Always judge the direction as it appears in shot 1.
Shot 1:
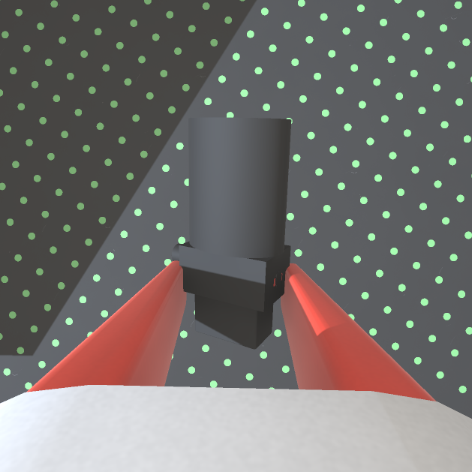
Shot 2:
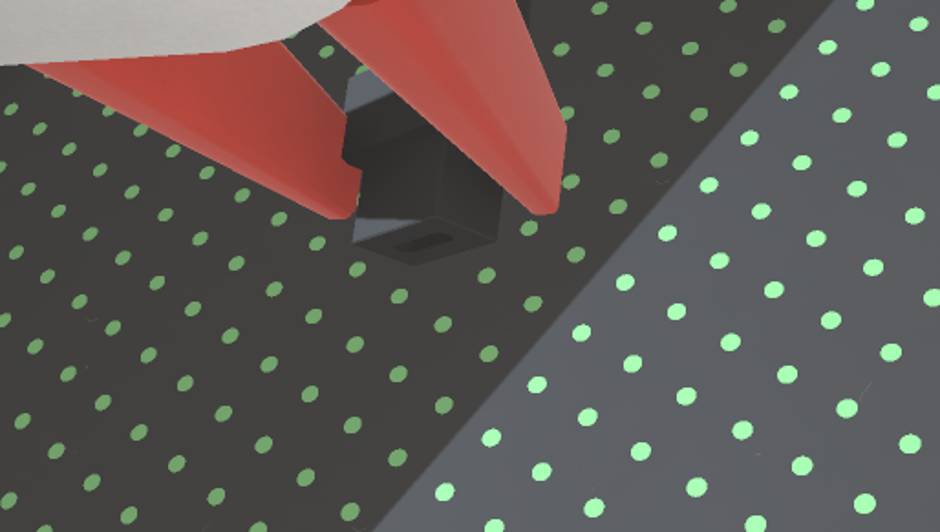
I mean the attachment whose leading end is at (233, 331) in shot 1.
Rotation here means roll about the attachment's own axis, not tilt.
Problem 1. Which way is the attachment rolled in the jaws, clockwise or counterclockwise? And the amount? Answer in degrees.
Clockwise, 29°
